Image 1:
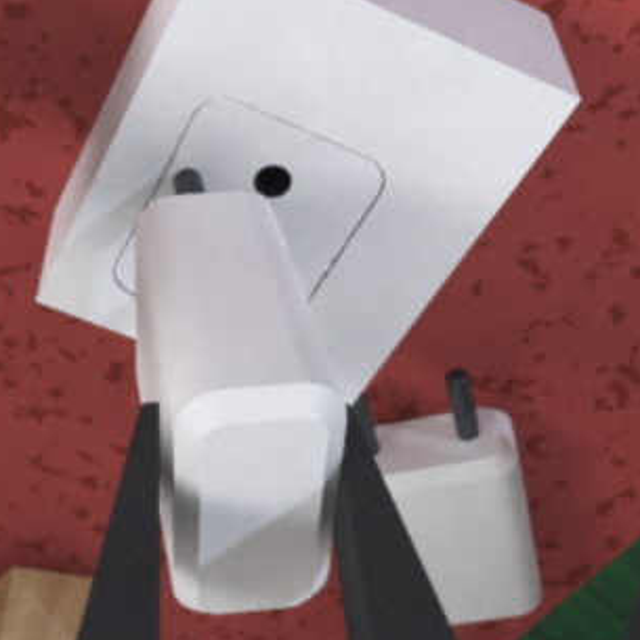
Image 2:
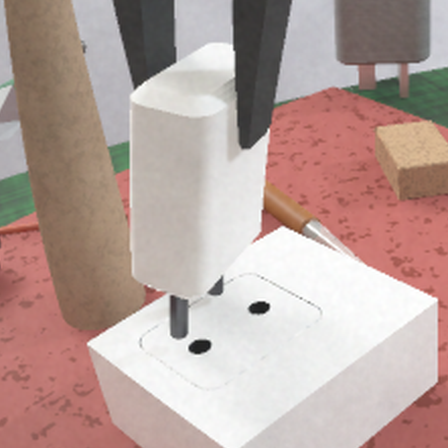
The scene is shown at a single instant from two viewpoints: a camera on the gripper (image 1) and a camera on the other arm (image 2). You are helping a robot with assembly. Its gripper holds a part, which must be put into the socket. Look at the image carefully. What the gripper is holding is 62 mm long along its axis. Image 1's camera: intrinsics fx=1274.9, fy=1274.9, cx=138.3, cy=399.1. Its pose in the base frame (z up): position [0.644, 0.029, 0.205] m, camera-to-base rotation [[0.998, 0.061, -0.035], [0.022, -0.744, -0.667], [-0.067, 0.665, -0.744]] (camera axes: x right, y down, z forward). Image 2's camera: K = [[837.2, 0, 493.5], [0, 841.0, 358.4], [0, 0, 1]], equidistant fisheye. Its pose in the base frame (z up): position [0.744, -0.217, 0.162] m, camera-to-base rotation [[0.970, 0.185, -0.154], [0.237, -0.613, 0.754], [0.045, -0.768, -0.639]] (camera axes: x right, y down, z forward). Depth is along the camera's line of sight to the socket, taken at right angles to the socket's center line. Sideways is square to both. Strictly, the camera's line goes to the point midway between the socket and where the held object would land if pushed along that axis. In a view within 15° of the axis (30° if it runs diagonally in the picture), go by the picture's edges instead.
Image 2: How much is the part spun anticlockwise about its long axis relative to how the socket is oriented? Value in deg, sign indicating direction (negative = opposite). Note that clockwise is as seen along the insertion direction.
24
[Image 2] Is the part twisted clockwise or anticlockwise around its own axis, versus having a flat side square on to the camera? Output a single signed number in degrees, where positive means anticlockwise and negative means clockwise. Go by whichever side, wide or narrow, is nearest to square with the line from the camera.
-28
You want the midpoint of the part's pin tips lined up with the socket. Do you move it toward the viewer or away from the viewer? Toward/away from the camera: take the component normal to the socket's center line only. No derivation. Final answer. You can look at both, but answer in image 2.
toward
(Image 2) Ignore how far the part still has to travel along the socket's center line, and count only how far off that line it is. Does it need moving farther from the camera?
No.
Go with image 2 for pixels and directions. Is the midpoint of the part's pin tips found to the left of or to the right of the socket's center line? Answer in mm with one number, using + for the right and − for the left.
-7.2
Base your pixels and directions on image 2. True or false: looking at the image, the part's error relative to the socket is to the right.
False
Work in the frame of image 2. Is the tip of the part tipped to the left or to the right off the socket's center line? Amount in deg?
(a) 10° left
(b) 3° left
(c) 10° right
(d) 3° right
a
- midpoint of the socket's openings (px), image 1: [244, 229]
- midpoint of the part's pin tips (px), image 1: [186, 235]
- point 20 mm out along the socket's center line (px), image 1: [243, 309]
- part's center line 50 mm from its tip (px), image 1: [241, 451]
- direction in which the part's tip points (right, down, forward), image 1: [-0.11, -0.62, 0.77]
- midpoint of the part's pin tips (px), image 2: [197, 312]
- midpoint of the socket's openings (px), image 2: [230, 326]
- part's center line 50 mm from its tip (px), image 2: [203, 122]
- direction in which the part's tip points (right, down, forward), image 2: [-0.22, 0.76, 0.61]
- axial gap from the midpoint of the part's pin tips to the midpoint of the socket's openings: 2.3 mm
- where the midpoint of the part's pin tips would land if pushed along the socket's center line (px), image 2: [199, 320]
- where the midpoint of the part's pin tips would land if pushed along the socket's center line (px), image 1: [186, 226]
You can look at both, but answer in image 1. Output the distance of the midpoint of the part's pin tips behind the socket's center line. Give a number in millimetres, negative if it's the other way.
-0.3
